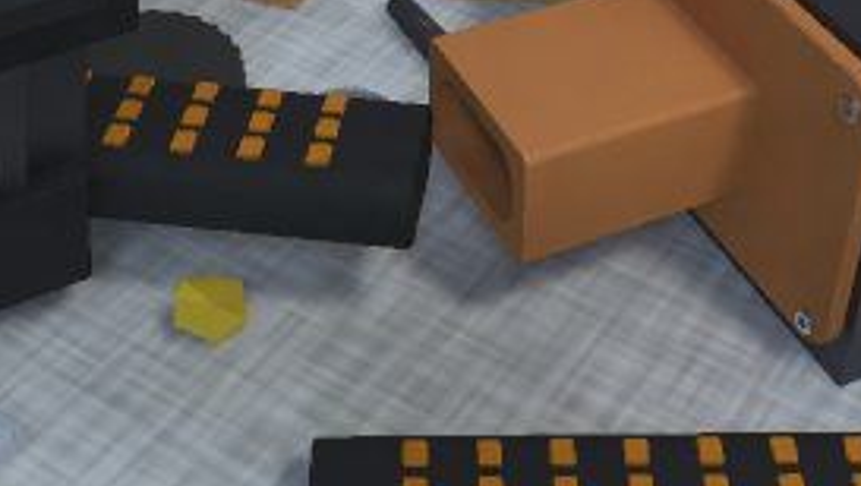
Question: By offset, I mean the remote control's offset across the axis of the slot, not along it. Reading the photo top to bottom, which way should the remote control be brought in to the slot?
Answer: Toward the top
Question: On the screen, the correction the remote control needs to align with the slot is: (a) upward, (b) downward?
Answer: (a) upward
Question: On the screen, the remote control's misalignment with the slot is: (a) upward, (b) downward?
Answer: (b) downward
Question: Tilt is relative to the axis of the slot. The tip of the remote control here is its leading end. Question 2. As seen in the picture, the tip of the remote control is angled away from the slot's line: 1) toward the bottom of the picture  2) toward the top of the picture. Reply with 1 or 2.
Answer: 1
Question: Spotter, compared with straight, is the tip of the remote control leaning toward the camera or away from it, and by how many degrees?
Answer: Toward the camera, 24°
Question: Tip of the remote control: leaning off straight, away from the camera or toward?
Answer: Toward
